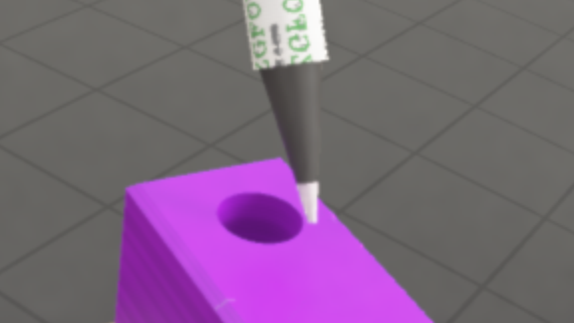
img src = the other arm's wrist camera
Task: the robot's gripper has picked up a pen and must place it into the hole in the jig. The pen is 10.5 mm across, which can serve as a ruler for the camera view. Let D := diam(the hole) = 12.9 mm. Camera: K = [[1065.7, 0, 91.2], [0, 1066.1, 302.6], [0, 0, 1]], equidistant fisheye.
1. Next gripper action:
Swing the pen's upper end 18 deg right and 28 deg to the near side, pivoting on its leading end. Move the pen 7.5 mm left and 3.2 mm to the far side. Then slide it straight in.
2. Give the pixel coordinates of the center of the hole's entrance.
(260, 217)
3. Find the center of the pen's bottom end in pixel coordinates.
(312, 222)
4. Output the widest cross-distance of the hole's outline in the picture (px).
88 px
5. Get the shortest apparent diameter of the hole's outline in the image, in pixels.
50 px
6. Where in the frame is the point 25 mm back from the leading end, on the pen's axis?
(288, 46)
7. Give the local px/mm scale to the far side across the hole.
3.9
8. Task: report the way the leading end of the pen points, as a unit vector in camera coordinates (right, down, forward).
[0.15, 0.98, 0.16]
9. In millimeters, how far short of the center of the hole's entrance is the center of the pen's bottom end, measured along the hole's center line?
3.1 mm
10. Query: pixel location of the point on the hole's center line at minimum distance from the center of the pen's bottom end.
(263, 199)
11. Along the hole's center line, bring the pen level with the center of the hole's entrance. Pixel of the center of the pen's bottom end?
(308, 239)
